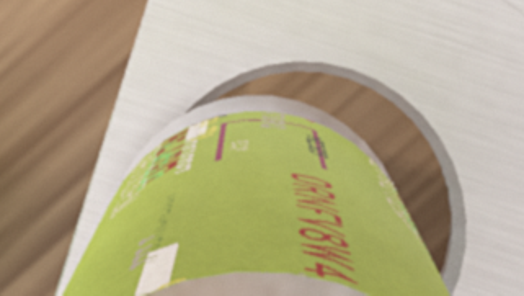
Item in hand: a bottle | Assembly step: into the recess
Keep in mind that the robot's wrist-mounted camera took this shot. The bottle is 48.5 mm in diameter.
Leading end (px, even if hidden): [256, 245]
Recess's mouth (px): [303, 225]
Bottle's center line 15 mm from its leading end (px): [256, 278]
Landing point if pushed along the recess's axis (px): [257, 239]
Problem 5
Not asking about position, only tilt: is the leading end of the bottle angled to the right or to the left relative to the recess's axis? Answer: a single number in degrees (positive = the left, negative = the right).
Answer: 2
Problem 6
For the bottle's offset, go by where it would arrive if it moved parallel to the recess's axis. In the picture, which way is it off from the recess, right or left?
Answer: left
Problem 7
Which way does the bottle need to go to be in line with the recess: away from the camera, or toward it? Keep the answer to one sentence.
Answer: It needs to go toward the camera.
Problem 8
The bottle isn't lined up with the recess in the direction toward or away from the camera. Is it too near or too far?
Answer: Too far
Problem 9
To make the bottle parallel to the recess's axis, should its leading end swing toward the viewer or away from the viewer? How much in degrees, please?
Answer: Toward, 3 degrees
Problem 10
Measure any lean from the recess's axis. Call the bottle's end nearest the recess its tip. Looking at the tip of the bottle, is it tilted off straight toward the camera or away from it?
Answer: Away
